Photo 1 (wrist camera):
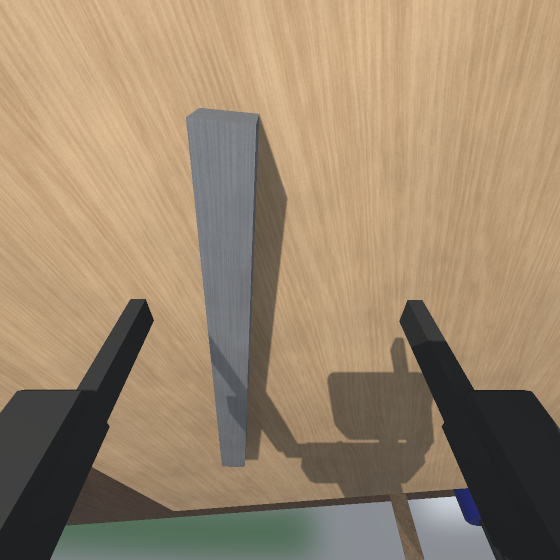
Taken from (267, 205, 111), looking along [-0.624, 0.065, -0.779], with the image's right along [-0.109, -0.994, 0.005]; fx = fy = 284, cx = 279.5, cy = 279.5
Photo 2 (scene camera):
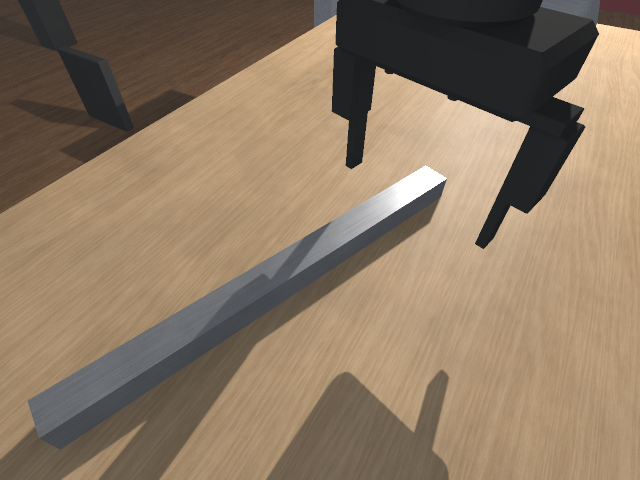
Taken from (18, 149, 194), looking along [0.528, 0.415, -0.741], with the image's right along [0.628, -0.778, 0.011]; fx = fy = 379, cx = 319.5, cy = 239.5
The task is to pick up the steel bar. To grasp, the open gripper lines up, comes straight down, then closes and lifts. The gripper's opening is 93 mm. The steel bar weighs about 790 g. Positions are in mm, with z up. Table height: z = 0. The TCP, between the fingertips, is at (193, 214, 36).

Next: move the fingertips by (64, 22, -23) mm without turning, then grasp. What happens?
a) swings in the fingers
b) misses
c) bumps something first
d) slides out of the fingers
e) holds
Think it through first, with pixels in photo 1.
Open fingertips: (22, 106) and (336, 110)
Their height above the table: 13 mm
Way in: clear.
The fingers overlap it by 5 mm from their tips.
Width at the pads: 20 mm
Once gripped, the pads press on it head-on.
Weight: about 790 g
Center of mass: (232, 369), 137 mm horizontally from the middle of where it's gripped
That's more twist than the pads can resist.
Answer: a

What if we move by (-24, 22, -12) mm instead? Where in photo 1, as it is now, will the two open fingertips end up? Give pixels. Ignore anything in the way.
(134, 331) and (336, 332)

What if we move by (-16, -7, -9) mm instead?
(188, 318) and (405, 319)

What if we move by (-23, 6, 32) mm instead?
(125, 426) and (404, 426)

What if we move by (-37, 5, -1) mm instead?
(174, 364) and (378, 365)

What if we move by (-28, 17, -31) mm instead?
(162, 307) and (340, 307)

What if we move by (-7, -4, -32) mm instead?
(188, 269) and (385, 270)
